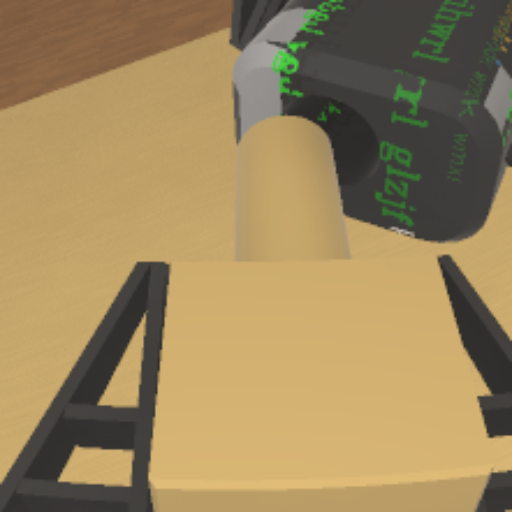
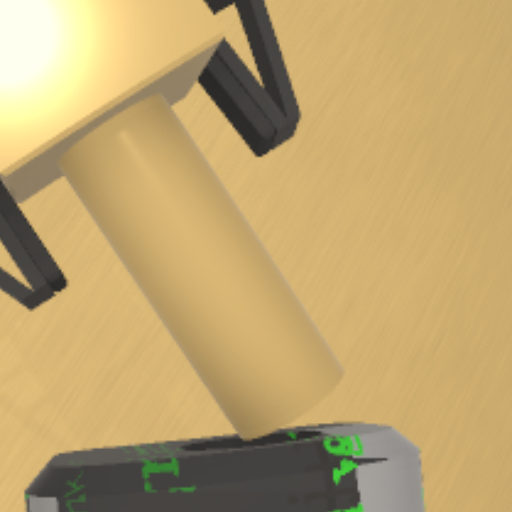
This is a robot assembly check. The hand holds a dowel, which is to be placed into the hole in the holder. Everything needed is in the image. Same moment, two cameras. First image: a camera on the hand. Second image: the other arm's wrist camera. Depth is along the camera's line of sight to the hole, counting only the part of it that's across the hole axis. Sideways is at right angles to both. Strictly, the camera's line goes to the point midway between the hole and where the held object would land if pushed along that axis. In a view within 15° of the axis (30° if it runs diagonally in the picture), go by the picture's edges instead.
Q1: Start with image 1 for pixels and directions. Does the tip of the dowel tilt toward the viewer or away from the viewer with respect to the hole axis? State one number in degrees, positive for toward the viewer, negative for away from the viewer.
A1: -20
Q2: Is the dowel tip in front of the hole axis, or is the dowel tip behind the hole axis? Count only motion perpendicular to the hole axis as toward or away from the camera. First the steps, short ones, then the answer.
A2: Image 1: tip at (284, 156), hole at (328, 141)
Image 2: tip at (291, 402), hole at (251, 440)
Let g be the gap along the axis, d the offset away from image 1's camera, and s the offset to the right in image 1
s ≈ -3.6 mm
In image 1 it looks 4.8 mm out along the axis: 0.71 g + 0.7 d + 0.02 s = 4.8
In image 2 it looks 3.5 mm out along the axis: 1.0 g + 0.07 d + 0.02 s = 3.5
Solving: g = 3.3 mm, d = 3.6 mm
So: behind
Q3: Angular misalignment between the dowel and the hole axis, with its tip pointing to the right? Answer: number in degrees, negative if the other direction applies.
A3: -23
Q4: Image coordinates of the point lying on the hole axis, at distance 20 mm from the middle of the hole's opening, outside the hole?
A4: (256, 244)
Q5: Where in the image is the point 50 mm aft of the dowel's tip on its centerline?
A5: (309, 490)
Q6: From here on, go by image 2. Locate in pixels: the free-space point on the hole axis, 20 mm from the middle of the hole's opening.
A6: (230, 242)
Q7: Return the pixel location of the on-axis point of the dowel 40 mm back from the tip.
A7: (71, 73)
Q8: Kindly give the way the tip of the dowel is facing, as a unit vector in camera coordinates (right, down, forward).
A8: [0.56, 0.83, 0.04]
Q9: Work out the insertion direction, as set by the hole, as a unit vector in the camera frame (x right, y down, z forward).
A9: [0.10, 0.98, -0.15]
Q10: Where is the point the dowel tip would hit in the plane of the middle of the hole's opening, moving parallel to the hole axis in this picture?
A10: (294, 434)
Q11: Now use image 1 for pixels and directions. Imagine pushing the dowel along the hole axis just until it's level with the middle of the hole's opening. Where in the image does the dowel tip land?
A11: (295, 141)
